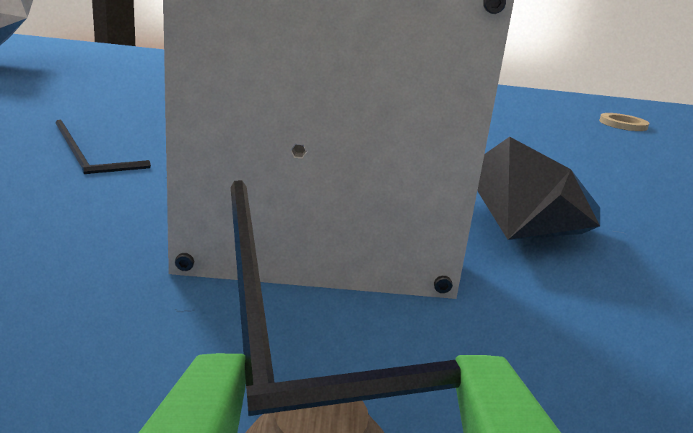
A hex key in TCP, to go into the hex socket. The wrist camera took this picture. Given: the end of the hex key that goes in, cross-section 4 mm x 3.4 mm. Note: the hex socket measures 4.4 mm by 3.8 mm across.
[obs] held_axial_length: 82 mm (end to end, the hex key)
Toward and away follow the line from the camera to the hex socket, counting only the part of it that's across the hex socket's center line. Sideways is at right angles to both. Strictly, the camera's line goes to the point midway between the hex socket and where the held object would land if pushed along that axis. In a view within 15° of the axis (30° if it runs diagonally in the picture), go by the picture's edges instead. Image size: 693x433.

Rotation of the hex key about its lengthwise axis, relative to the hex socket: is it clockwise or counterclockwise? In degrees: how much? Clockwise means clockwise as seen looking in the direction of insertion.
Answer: 5° counterclockwise

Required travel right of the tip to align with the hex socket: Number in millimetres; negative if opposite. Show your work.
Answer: Tip at (238, 186), hex socket at (298, 151)
Gap along the axis ≈ 35.6 mm
Pushed straight in, it lands at (257, 145)
Its miss has a component of 40.6 px left
Scale that way ≈ 3.31 px/mm
Offset = 40.6 / 3.31 = 12.3 mm
Final answer: 12.3

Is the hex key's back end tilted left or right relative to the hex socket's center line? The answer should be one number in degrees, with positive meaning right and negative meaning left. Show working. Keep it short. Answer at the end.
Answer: Tip at (238, 186)
50 mm back along its center line: (249, 287)
If it were straight, that would be at (191, 286)
The difference has a component of 55.0 px right
At about 5.69 px/mm, that's 55.0 / 5.69 = 9.7 mm
Its back end leans asin(9.7 / 50) = 11° that way, so its tip points left
Final answer: 11

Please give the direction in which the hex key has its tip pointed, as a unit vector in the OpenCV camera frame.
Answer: [-0.20, -0.41, 0.89]
